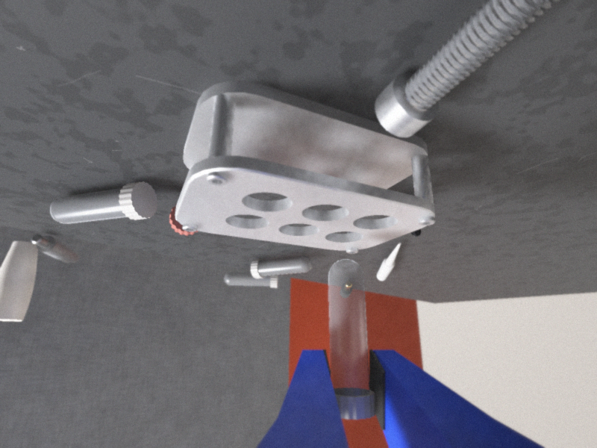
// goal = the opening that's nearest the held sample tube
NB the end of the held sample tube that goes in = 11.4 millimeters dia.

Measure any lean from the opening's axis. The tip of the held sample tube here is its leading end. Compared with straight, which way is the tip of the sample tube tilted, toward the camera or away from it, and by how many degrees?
Toward the camera, 3°
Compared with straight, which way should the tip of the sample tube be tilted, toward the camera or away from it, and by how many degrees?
Away from the camera, 3°
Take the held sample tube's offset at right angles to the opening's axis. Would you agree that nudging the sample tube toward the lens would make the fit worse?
Yes
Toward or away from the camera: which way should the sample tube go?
Away from the camera
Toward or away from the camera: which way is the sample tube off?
Toward the camera
